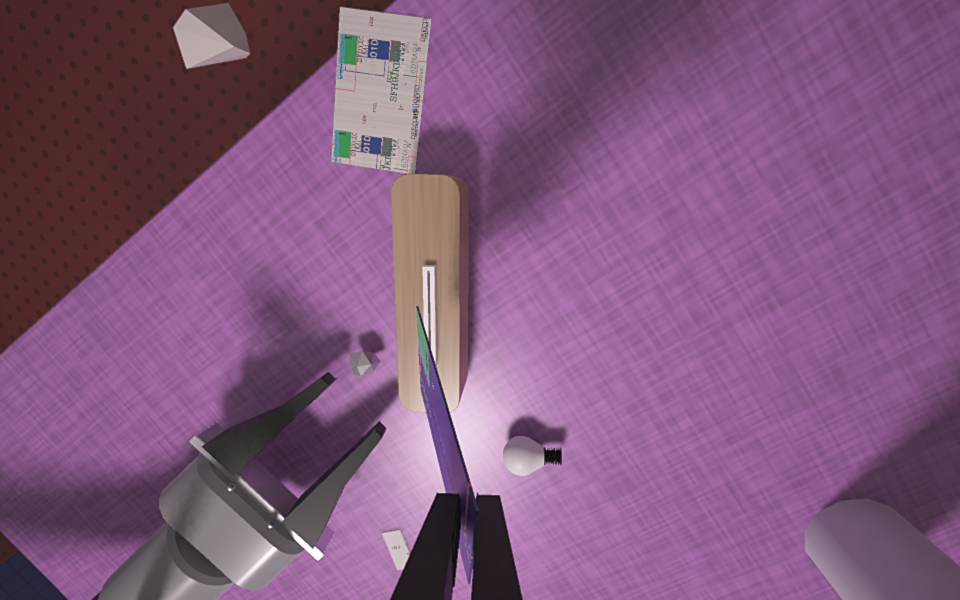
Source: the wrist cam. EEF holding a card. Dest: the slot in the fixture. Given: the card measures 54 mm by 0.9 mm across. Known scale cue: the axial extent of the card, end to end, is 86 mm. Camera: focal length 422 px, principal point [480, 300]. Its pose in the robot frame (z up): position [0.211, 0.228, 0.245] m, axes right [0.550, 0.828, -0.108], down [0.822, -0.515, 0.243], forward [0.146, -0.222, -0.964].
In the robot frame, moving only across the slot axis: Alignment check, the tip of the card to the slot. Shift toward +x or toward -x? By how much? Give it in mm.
-x, 4.1 mm
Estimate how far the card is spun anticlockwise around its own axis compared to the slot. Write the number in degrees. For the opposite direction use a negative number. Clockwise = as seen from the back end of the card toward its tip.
0
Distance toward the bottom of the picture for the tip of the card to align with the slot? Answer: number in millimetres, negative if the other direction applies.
0.0
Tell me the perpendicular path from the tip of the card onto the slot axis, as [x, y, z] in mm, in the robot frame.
[-4.1, -6.1, 0.0]
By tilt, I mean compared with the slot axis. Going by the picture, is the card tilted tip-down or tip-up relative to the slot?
tip-up
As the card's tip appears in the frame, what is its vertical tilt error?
Tip tilted up
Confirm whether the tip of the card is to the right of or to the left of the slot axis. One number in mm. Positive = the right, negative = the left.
7.4
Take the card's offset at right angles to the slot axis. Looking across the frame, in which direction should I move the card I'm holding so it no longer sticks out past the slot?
To the left.
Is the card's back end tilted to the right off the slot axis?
yes
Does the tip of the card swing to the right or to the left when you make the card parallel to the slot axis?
right
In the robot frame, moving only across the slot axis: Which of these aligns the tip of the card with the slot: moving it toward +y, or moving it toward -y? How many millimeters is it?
-y, 6.1 mm
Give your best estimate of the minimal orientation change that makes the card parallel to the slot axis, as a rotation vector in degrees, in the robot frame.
[5, -34, 0]
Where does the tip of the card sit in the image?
[419, 351]
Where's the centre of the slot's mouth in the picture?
[429, 318]
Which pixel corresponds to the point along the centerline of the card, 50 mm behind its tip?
[445, 448]
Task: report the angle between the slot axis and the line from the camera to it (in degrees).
21 deg
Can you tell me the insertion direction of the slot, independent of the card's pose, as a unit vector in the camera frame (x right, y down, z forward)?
[0.11, -0.24, 0.96]
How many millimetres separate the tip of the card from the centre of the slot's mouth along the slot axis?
52.4 mm
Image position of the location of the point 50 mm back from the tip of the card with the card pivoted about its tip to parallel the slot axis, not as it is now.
[382, 405]
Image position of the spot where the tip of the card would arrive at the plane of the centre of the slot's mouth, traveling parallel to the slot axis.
[442, 318]
